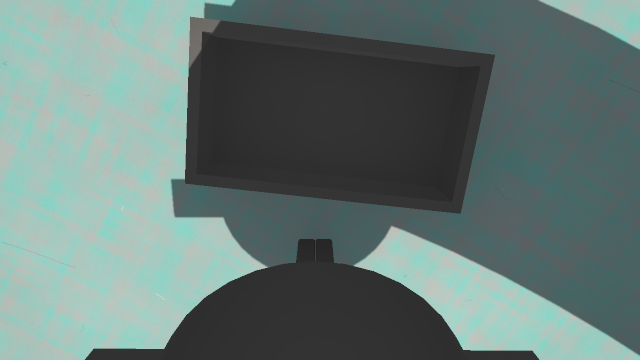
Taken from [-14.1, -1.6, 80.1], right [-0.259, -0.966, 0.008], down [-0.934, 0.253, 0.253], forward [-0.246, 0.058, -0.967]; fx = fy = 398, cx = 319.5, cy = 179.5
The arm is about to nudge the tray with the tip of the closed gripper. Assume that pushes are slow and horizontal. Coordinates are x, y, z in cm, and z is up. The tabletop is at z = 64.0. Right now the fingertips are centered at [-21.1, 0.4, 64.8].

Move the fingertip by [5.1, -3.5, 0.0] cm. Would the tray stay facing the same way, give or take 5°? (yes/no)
no
